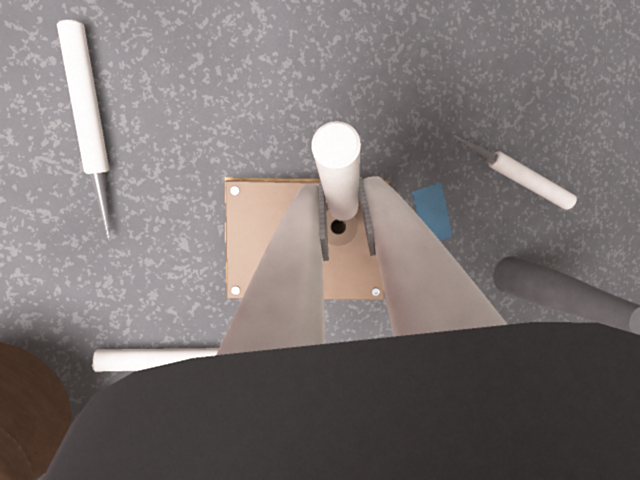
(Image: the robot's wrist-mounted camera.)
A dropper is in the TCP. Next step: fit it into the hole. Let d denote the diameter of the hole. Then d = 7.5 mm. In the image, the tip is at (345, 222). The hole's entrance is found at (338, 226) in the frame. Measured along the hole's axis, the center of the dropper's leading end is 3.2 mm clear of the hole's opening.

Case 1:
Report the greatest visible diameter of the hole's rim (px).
16 px

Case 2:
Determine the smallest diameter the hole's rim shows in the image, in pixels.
15 px

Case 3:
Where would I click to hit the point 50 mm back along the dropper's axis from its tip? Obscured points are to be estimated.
(342, 197)

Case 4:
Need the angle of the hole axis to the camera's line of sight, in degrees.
8.9°

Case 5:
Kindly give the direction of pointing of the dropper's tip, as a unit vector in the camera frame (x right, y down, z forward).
[0.07, 0.14, 0.99]

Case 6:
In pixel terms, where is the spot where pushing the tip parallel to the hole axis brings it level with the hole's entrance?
(344, 221)

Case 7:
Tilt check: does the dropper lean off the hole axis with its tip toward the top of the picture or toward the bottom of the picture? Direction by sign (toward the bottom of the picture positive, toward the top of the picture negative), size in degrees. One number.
17.3

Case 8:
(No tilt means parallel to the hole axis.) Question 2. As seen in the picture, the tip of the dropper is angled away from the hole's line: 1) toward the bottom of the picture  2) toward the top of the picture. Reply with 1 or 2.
1

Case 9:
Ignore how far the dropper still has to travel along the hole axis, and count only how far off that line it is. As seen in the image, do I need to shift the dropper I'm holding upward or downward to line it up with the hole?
downward

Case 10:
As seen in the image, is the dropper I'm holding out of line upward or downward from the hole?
upward

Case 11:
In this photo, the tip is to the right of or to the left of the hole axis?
right

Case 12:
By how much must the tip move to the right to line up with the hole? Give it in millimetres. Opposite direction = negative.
-3.0

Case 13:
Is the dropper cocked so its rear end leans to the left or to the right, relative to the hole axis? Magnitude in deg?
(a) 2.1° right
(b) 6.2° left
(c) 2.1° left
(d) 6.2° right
b

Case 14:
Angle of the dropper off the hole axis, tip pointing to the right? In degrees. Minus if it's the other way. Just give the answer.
6.2
